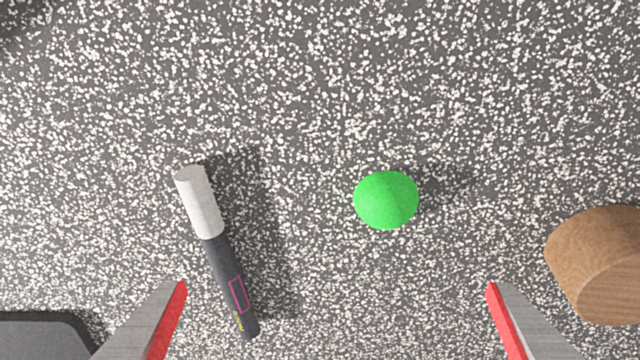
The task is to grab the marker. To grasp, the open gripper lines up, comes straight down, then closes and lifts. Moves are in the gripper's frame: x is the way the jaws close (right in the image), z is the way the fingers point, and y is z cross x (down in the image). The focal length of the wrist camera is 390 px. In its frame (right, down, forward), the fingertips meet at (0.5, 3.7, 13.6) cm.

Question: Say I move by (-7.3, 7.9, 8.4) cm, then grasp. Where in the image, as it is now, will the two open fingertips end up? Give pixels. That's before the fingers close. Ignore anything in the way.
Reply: (141, 263) and (300, 263)

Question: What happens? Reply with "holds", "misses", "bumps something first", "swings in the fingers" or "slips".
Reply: holds
